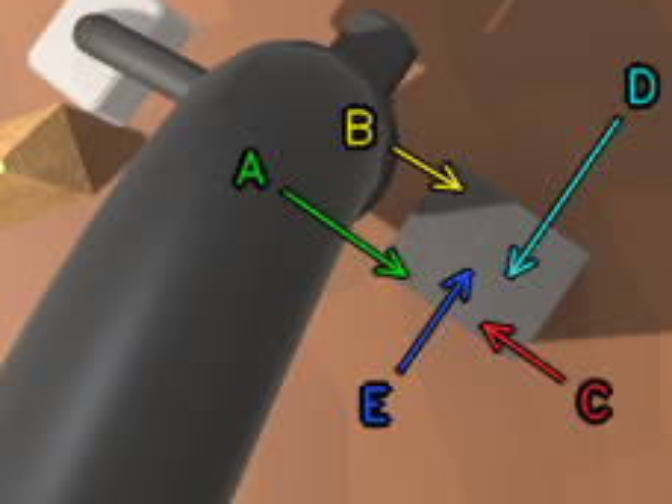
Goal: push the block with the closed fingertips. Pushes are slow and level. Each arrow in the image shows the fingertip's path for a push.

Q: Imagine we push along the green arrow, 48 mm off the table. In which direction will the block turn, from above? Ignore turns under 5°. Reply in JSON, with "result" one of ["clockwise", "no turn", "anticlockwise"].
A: {"result": "anticlockwise"}
